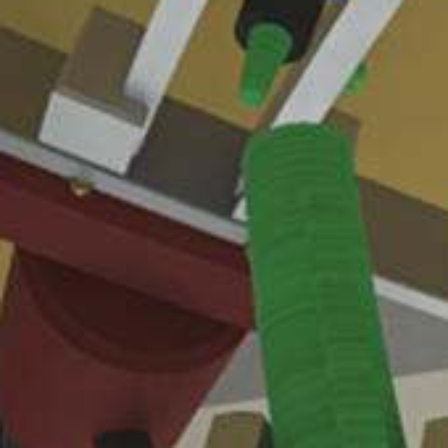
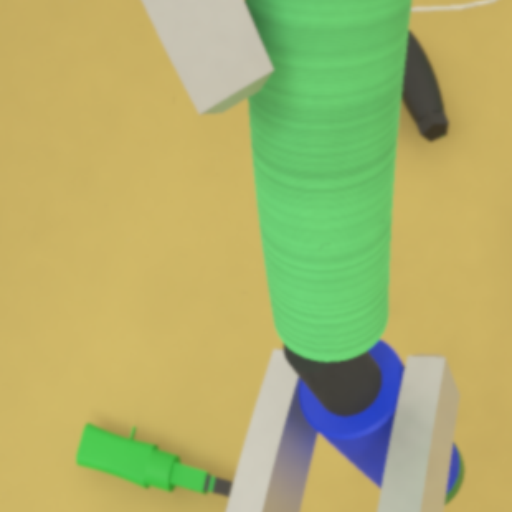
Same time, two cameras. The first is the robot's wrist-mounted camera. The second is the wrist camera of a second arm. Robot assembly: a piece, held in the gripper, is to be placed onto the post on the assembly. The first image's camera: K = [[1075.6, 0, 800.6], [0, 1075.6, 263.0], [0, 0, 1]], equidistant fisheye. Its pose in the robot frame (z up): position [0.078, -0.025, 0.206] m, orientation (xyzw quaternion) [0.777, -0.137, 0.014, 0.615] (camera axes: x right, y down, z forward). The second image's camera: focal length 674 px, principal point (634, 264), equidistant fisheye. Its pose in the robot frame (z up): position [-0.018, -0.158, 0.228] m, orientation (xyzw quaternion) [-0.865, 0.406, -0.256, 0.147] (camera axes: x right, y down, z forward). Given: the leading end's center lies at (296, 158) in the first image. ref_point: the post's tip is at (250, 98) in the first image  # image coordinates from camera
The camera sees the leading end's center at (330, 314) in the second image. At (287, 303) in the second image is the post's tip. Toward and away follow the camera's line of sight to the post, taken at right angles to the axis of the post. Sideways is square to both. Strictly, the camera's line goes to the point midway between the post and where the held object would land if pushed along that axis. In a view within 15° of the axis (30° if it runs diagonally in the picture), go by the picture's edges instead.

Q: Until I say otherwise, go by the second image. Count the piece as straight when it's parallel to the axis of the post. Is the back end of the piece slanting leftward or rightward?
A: It slants rightward.
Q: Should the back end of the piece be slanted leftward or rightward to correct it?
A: It should be slanted leftward.
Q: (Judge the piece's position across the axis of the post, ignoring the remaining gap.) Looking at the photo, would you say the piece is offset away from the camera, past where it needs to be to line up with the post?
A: No
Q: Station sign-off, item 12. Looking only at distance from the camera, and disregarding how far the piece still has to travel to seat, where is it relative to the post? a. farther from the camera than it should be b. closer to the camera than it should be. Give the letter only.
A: b
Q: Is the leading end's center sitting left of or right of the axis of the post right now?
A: Right
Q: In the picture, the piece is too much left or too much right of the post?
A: Too much right
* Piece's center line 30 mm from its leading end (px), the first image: (325, 365)
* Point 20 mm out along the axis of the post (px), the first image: (208, 236)
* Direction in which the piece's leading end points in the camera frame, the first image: [-0.35, -0.82, 0.45]
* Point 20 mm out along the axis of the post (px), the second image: (221, 208)
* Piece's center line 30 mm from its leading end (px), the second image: (324, 103)
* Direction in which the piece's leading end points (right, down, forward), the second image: [-0.28, 0.70, 0.66]
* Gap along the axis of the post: 3 mm
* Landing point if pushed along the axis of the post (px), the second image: (340, 328)
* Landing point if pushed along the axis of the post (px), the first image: (302, 137)
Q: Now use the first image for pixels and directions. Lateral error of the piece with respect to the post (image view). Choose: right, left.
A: Right
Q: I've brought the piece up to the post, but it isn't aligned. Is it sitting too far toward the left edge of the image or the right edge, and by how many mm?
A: The right edge, 8 mm
